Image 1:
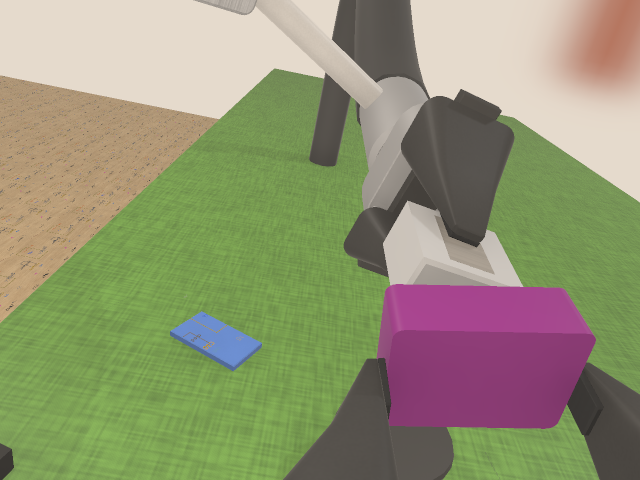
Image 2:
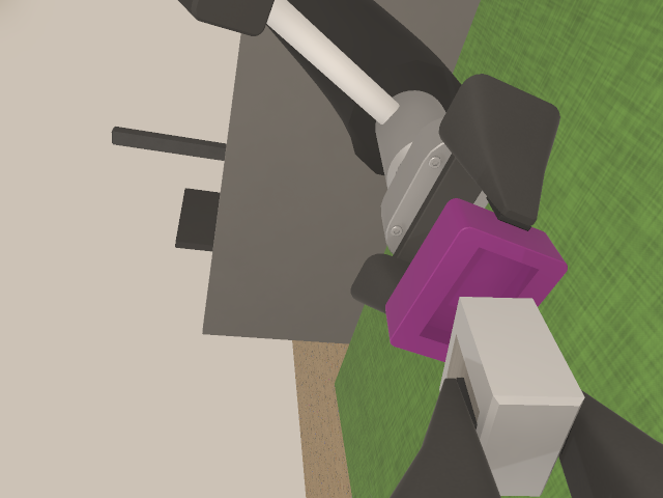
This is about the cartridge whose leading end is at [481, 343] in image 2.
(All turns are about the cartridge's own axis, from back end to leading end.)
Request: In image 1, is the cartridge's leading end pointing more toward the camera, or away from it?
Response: Toward

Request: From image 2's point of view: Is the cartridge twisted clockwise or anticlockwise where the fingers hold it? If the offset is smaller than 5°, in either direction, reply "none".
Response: none
